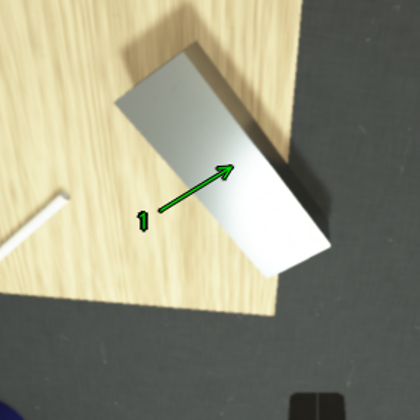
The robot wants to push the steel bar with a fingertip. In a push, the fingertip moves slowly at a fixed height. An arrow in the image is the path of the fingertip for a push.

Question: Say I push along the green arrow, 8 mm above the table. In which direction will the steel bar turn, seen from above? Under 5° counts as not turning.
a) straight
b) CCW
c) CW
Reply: a
